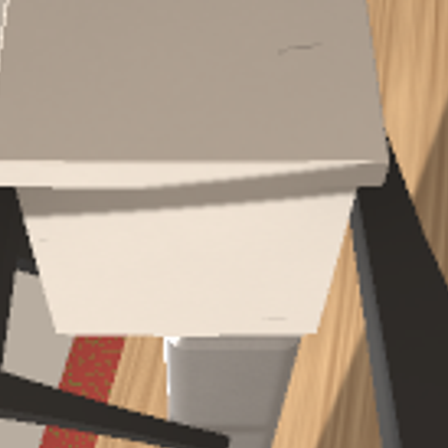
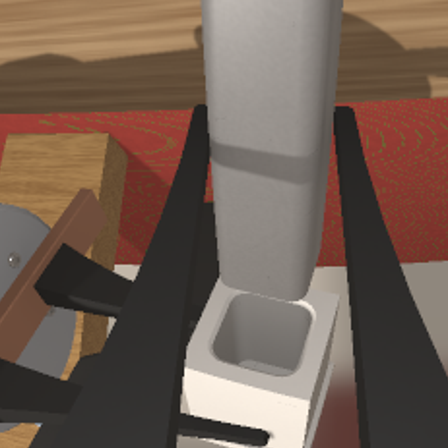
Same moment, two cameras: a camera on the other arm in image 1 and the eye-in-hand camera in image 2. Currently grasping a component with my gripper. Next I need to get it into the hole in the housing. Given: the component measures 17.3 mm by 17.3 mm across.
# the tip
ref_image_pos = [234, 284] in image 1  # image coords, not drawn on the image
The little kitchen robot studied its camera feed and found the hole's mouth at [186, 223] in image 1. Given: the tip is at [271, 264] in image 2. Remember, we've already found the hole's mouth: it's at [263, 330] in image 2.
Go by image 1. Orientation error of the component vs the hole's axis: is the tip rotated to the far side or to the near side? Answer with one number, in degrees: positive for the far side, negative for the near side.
0
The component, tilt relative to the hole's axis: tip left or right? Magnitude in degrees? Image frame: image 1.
0°
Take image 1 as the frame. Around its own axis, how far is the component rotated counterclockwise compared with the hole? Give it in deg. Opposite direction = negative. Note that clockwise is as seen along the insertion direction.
1
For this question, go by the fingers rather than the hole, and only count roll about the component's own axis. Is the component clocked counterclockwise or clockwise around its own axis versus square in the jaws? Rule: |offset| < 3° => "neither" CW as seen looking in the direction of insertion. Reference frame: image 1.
clockwise
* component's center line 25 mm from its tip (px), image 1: [227, 353]
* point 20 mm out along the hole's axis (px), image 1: [186, 295]
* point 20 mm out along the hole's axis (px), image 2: [263, 276]
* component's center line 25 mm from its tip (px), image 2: [272, 175]
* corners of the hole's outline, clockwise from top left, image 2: [235, 287], [315, 306], [293, 377], [206, 354]
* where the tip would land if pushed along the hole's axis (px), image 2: [270, 308]
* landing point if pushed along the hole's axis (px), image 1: [239, 224]
